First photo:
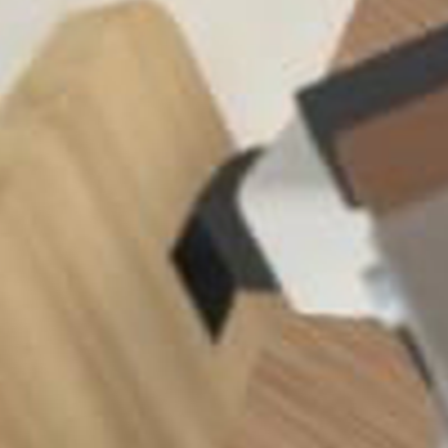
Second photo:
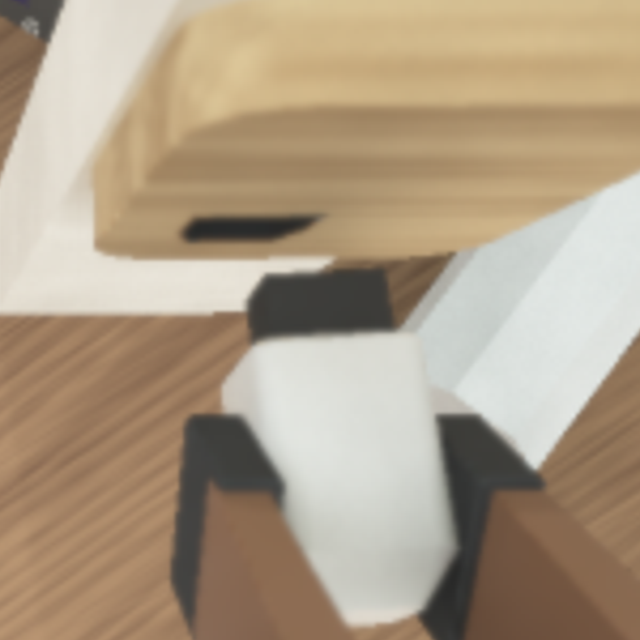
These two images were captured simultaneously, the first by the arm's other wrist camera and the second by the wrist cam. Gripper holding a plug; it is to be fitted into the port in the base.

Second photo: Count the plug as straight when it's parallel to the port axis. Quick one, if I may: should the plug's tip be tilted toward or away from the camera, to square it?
Toward
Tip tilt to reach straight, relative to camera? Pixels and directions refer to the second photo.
10.7° toward the camera.
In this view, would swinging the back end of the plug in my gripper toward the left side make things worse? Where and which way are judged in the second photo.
No
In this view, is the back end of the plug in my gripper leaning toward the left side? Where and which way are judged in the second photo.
No
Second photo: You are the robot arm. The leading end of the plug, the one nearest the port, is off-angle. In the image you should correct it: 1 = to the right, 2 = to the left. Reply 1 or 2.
1
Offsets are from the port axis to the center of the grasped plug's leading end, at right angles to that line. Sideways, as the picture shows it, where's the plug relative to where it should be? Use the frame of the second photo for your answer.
Too far right
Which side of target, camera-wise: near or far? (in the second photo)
Far.
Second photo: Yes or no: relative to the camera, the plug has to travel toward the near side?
Yes
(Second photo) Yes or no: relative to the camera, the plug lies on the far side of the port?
Yes
